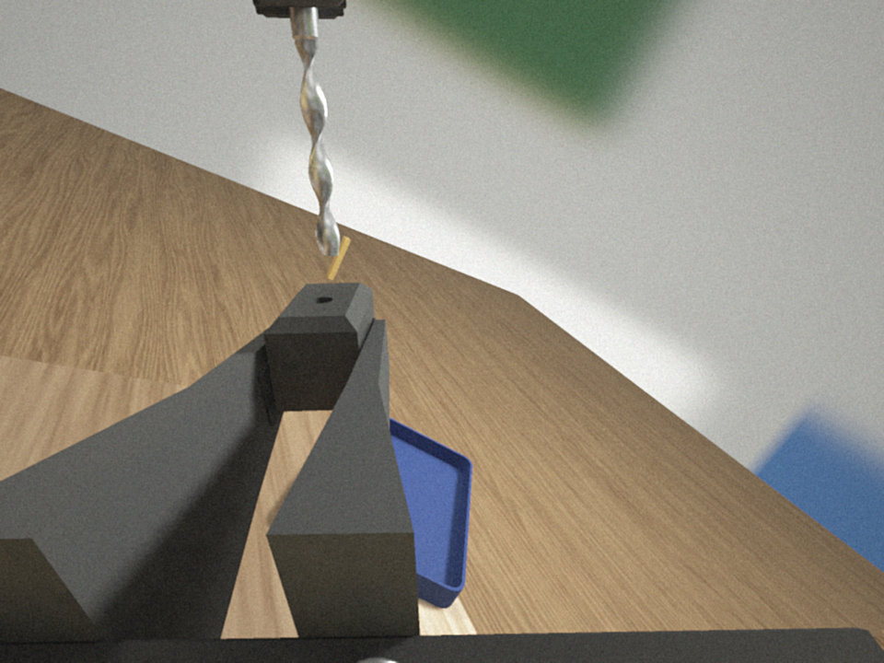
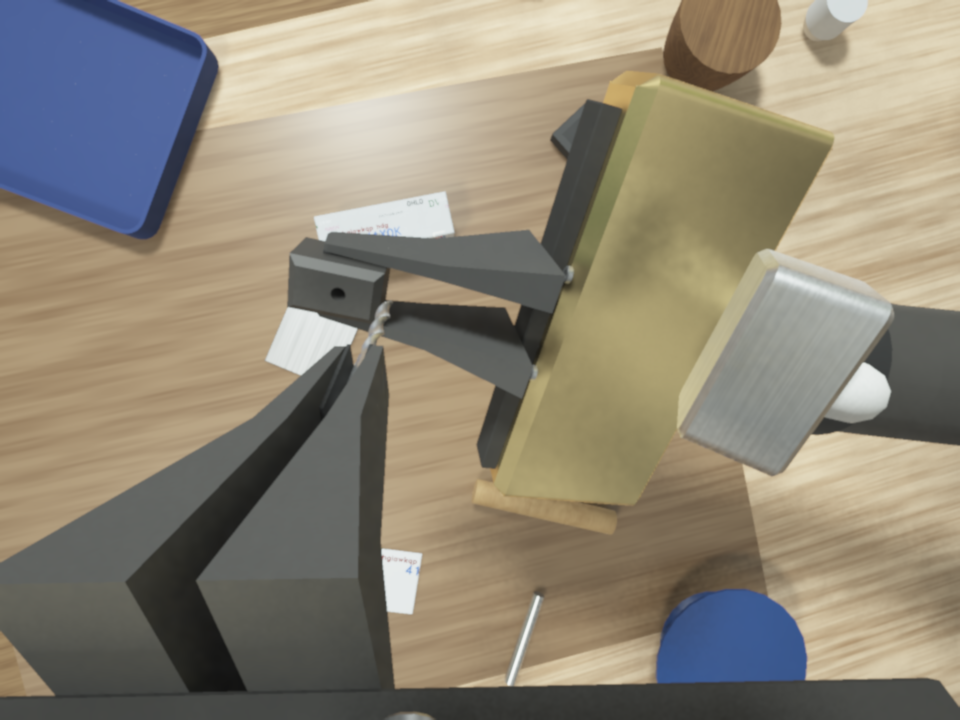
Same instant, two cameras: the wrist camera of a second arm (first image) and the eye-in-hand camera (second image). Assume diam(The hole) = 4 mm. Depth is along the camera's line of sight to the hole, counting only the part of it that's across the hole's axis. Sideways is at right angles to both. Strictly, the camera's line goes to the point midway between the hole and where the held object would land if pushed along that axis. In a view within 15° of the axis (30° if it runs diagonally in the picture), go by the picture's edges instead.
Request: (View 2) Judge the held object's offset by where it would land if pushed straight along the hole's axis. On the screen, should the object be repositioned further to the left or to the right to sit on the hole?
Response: It should be repositioned further to the left.
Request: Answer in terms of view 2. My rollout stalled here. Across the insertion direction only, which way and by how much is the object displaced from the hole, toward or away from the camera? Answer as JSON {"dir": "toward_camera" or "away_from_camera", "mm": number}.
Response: {"dir": "toward_camera", "mm": 9.2}
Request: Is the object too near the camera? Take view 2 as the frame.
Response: Yes
